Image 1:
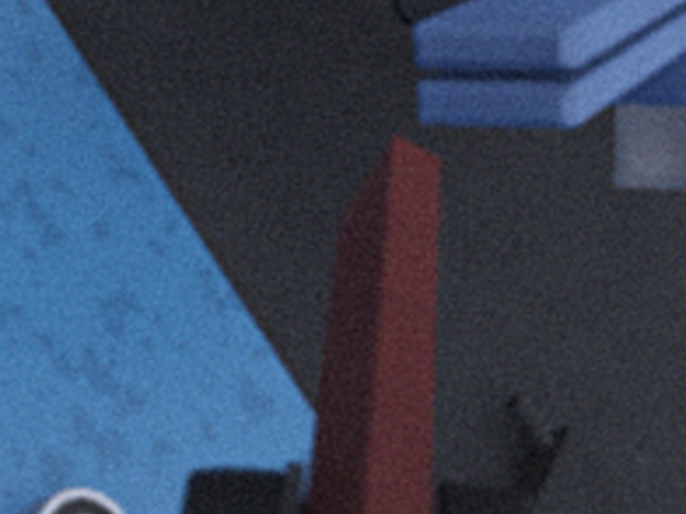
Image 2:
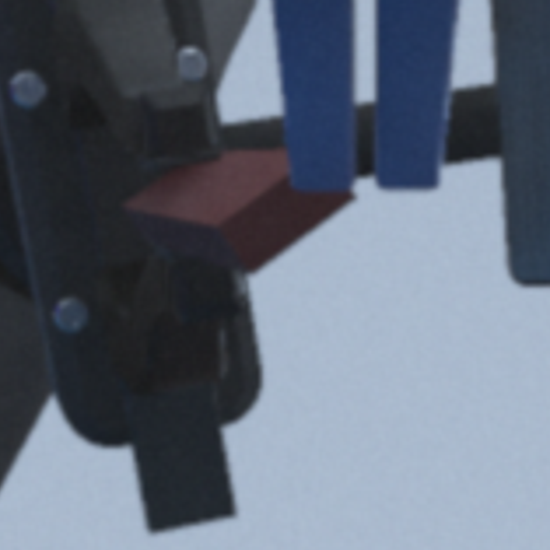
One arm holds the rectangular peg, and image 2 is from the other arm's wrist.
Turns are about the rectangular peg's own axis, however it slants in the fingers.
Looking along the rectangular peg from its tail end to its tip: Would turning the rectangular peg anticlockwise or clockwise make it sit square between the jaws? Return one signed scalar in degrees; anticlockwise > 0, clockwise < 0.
26.0

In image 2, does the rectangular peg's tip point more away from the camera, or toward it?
toward

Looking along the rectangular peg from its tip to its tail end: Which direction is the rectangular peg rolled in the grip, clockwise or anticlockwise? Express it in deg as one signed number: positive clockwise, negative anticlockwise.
-26.0

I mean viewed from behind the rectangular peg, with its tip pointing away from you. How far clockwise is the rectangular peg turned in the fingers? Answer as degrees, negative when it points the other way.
26.0

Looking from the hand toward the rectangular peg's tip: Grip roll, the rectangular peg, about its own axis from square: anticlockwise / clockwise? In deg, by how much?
26.0 degrees clockwise
